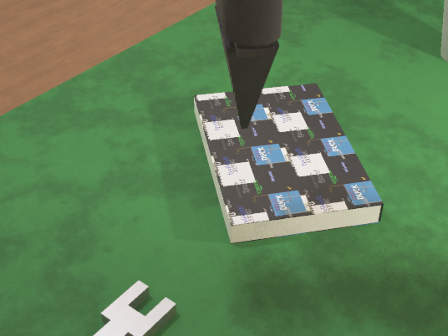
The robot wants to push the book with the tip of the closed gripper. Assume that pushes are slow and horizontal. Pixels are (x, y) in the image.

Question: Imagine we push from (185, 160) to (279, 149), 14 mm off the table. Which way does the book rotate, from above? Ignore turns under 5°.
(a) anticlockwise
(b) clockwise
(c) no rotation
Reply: c
